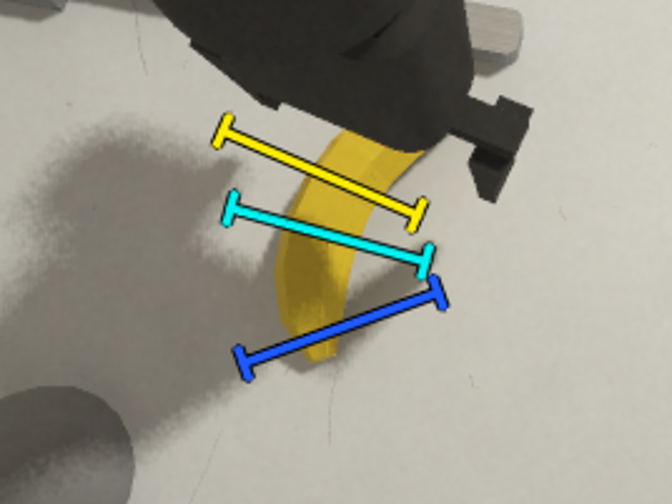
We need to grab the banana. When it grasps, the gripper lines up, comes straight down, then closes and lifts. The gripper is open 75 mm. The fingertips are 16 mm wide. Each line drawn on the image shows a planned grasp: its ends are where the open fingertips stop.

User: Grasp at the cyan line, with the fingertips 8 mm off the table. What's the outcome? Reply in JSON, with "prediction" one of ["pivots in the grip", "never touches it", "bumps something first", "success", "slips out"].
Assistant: {"prediction": "success"}
